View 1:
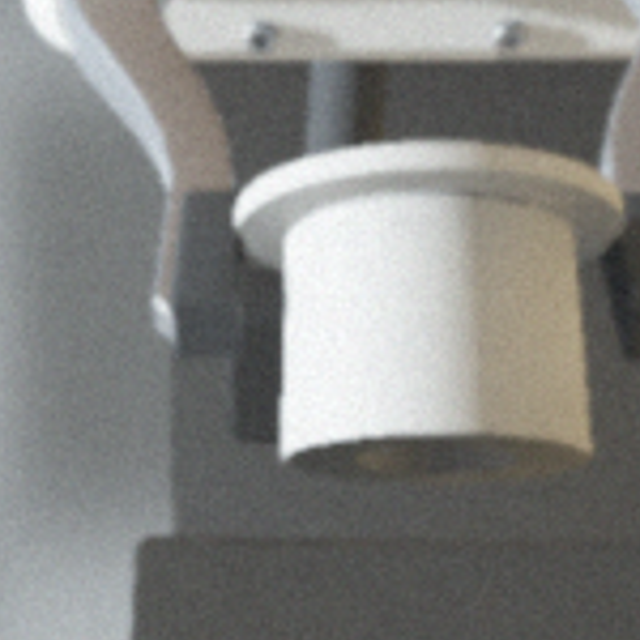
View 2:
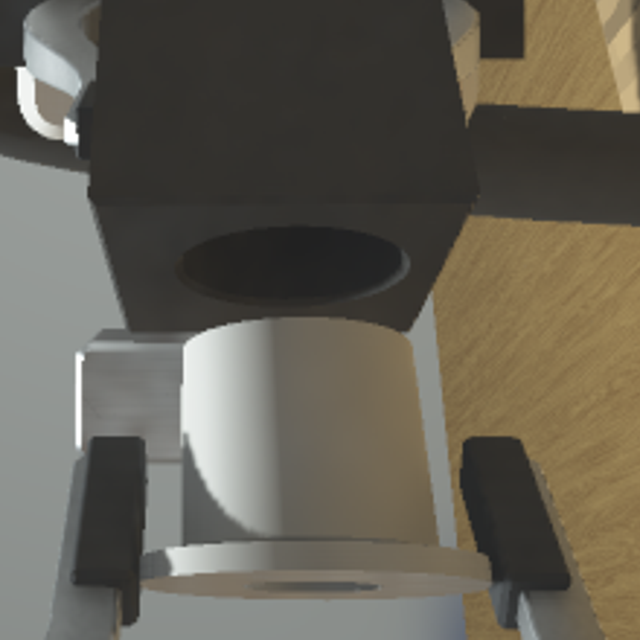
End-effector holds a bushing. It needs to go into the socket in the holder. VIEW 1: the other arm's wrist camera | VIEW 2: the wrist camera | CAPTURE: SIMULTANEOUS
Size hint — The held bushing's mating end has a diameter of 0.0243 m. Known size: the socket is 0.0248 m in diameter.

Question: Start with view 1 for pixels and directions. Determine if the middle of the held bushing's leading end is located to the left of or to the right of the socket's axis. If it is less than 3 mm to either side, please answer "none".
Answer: none
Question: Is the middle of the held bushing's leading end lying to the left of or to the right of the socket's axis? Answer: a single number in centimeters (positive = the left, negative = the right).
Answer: 0.0
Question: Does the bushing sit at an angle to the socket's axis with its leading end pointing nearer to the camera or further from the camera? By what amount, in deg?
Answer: 0°
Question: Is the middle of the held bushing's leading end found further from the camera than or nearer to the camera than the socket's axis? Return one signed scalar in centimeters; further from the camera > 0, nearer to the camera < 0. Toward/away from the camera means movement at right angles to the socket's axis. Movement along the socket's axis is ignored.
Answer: 0.0
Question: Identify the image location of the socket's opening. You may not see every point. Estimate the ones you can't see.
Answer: (440, 574)
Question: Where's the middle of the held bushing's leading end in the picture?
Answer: (435, 460)
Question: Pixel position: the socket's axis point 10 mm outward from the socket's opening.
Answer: (435, 443)
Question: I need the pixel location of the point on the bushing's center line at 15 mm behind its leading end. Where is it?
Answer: (429, 279)
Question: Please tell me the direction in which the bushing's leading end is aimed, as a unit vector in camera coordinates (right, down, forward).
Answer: [-0.02, 0.91, -0.41]
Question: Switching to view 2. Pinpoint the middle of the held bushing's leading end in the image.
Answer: (296, 351)
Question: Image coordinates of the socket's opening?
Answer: (291, 270)
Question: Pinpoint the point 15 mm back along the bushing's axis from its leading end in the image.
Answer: (307, 514)
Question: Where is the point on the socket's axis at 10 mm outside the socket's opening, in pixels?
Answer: (297, 364)
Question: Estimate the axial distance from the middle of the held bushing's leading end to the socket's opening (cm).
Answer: 0.9
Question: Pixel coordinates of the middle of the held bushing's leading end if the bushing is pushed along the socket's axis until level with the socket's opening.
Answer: (291, 270)
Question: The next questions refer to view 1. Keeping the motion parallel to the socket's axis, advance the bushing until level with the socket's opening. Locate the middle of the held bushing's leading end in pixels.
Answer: (440, 574)
